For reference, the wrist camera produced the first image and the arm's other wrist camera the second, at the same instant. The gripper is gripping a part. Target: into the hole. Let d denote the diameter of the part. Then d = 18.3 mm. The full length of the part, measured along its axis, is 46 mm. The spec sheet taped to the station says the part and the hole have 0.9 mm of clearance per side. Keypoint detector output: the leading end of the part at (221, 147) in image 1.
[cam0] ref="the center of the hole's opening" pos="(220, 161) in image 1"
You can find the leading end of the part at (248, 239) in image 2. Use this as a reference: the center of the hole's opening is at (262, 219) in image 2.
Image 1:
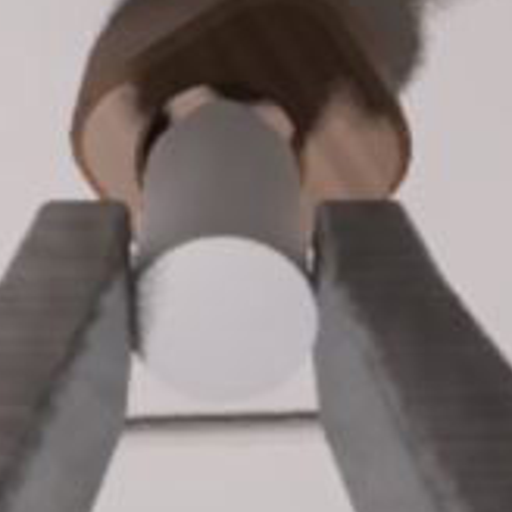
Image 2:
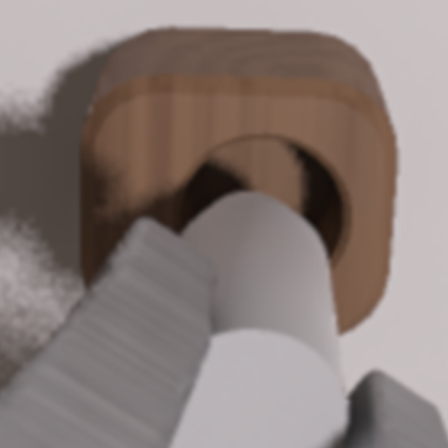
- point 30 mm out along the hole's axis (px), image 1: (220, 267)
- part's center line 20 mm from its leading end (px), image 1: (222, 213)
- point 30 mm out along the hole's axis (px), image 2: (265, 321)
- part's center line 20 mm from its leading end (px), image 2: (249, 306)
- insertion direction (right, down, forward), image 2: [0.01, -0.42, 0.91]
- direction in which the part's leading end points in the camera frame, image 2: [0.01, -0.42, 0.91]
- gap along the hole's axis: 2 mm
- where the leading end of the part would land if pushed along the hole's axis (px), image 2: (248, 235)
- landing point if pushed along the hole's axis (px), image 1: (221, 142)
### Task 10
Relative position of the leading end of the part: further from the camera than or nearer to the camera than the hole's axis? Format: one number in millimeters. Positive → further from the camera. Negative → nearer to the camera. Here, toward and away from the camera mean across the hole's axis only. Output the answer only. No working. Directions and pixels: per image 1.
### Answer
-3
